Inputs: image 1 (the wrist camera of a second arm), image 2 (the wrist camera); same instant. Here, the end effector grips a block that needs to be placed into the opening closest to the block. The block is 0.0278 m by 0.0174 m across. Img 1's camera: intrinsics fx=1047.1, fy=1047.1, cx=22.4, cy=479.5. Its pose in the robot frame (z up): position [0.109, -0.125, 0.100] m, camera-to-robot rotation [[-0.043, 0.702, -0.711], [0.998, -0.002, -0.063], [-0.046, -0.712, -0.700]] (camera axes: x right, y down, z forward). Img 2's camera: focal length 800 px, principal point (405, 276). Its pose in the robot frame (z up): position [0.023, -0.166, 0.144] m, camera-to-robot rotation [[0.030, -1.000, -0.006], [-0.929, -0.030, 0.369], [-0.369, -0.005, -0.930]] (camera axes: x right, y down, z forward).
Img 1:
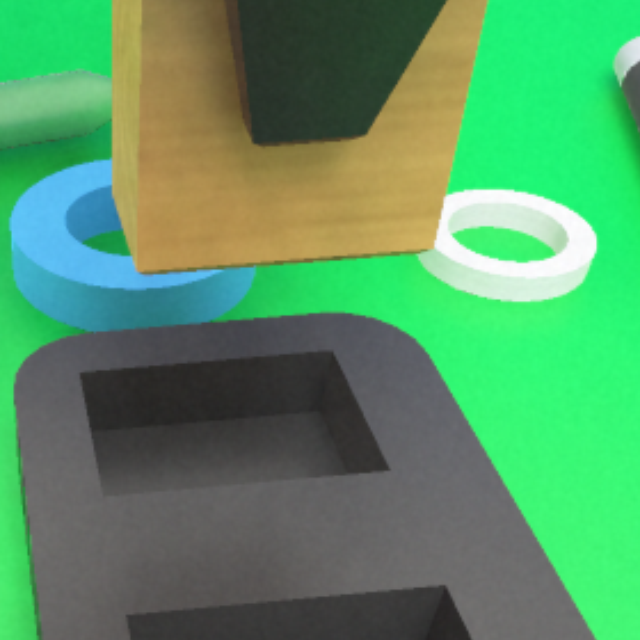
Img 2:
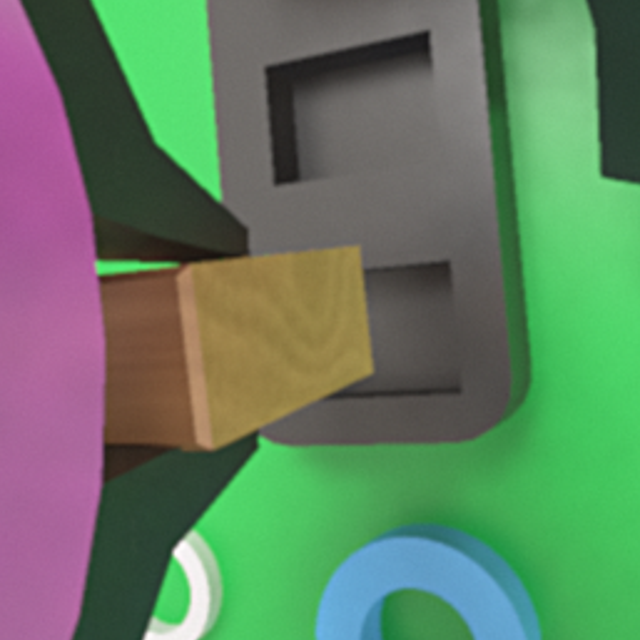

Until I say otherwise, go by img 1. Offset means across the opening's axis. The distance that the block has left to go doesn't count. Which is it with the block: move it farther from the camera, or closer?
Move it farther from the camera, 4.2 mm.

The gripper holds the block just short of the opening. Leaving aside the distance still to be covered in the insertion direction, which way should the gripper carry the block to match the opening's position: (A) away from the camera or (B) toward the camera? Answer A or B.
A

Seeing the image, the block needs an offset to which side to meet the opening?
The left

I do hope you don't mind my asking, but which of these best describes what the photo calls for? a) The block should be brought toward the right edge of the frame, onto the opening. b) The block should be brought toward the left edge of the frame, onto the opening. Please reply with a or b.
b

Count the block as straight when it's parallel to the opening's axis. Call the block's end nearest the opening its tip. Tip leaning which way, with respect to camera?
Toward the camera.

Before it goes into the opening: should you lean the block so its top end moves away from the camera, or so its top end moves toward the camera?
toward

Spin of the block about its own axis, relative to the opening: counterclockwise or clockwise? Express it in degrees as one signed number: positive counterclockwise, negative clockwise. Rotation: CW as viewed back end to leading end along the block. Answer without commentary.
-1

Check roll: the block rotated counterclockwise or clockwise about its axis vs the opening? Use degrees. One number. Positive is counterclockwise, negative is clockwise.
-1
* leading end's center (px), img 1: (262, 228)
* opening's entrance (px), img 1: (225, 418)
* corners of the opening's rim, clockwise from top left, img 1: (79, 372), (332, 350), (390, 470), (103, 496)
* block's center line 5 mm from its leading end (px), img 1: (266, 180)
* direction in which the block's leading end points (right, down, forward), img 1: [0.05, 0.77, 0.63]
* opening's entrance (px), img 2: (367, 333)
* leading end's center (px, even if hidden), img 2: (280, 315)
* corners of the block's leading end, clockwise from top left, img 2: (199, 269), (356, 252), (368, 364), (211, 371)
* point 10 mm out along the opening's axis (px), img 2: (342, 337)
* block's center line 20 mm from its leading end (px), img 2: (196, 336)
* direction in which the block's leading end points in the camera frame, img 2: [0.36, -0.08, 0.93]
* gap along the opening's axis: 2.90 cm
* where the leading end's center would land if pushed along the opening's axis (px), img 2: (365, 308)
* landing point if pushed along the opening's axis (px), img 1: (234, 442)
